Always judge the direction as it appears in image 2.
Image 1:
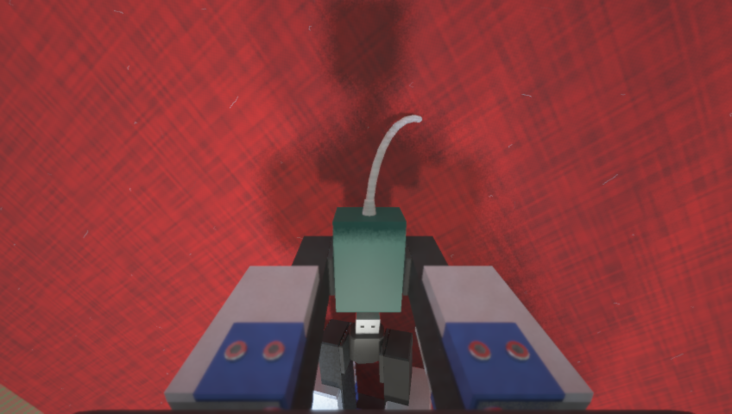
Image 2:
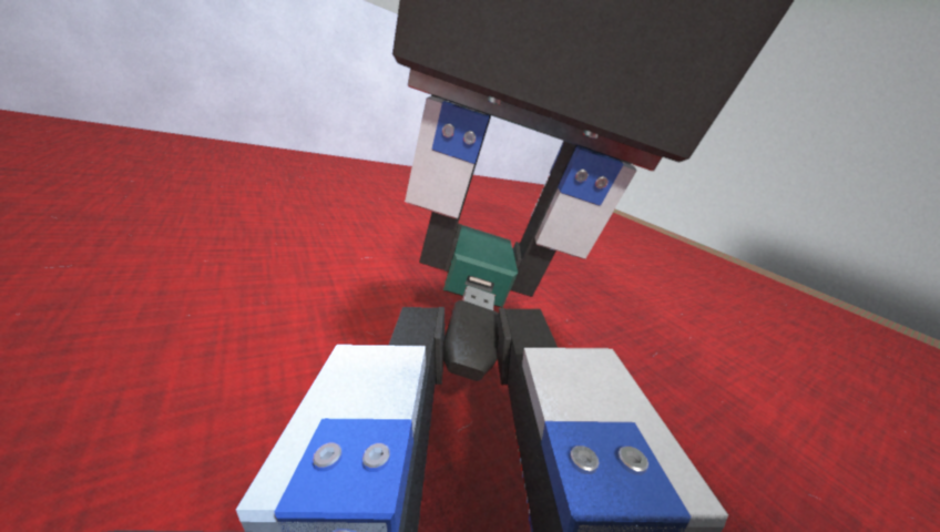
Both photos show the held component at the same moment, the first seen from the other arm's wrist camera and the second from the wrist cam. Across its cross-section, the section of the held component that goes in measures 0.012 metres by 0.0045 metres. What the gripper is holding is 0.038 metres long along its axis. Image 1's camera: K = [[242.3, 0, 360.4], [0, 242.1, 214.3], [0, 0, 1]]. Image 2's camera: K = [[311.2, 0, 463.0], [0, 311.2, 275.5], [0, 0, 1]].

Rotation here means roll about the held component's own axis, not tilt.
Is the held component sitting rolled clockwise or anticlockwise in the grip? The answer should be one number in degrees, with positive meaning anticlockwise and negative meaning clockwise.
-17
